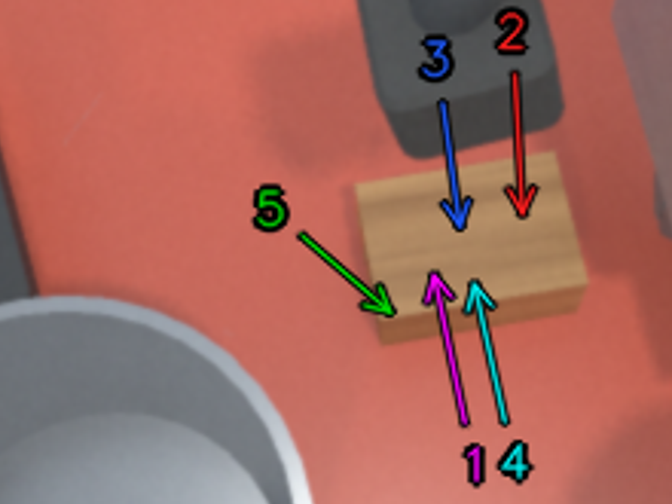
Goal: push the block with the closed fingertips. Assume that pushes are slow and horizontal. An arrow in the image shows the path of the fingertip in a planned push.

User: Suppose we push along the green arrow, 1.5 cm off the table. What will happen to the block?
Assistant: It slides, and turns counterclockwise by about 20° (seen from above).
